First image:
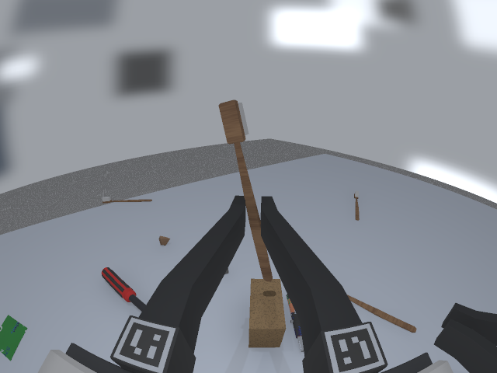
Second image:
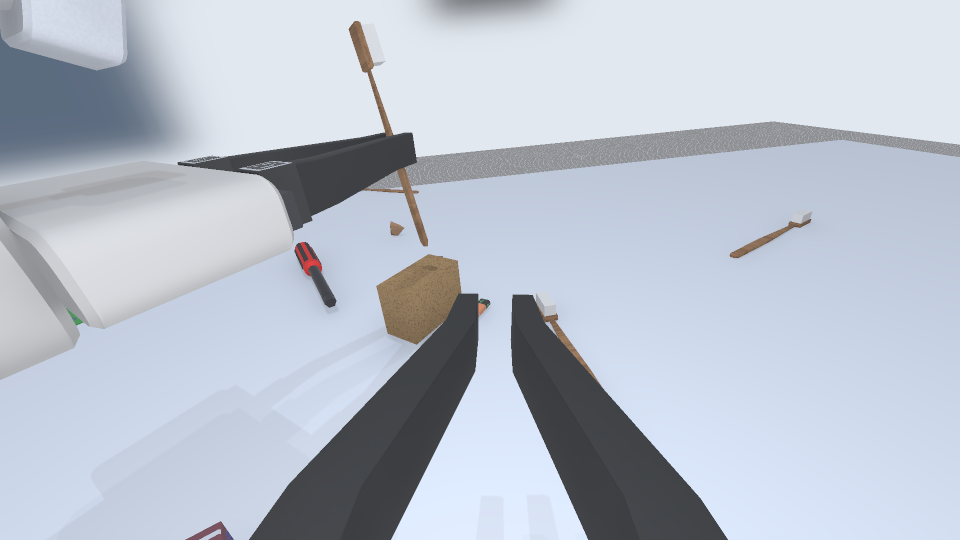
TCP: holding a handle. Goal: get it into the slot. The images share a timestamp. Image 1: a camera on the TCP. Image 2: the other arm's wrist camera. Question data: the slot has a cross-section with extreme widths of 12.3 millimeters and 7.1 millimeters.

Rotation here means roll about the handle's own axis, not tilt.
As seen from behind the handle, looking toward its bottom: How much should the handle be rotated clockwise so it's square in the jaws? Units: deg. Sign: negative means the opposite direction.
-19

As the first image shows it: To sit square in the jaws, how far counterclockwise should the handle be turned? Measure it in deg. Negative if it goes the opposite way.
+19
